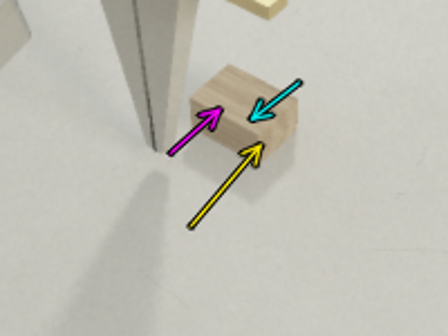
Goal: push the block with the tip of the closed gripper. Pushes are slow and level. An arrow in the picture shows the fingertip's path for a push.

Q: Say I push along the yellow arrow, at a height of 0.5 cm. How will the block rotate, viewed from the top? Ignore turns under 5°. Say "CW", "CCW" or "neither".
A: CCW
